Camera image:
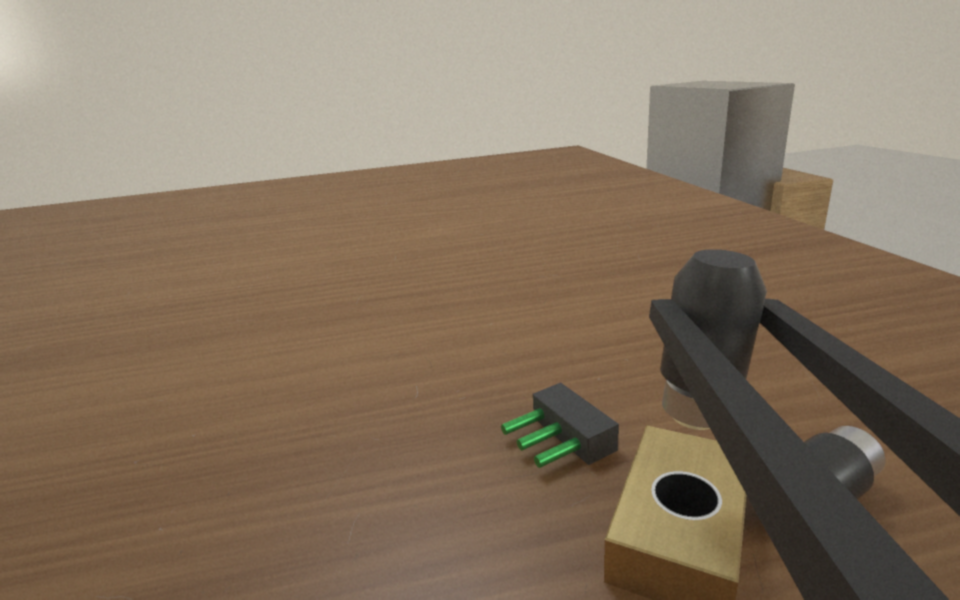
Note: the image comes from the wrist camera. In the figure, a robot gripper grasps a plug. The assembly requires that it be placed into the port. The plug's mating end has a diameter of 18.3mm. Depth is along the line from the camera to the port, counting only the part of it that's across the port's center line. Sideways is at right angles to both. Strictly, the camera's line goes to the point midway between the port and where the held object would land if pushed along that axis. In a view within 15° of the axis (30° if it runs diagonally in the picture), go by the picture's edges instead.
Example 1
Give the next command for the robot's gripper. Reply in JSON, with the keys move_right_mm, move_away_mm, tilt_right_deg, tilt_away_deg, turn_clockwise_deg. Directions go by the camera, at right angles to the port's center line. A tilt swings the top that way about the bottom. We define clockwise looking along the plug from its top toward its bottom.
{"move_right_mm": 0.0, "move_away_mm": 0.0, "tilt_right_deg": -4, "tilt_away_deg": -2, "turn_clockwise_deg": 0}
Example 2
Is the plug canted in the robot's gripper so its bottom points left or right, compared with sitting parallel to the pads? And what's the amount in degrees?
0 degrees
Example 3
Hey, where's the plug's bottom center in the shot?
(693, 416)
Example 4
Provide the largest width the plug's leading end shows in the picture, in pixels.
48 px
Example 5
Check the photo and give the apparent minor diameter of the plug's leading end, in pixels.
24 px
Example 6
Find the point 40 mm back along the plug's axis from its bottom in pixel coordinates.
(718, 288)
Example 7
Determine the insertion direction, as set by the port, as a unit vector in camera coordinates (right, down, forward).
[0.08, 0.91, 0.40]
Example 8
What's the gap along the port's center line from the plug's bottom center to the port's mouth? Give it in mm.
29.5 mm
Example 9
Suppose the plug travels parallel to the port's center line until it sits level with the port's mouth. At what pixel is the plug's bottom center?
(686, 494)
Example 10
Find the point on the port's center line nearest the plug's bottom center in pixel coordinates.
(693, 416)
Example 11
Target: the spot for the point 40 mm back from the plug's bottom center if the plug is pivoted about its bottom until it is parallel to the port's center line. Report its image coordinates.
(706, 288)
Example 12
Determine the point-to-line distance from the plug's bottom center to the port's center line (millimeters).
0.0 mm
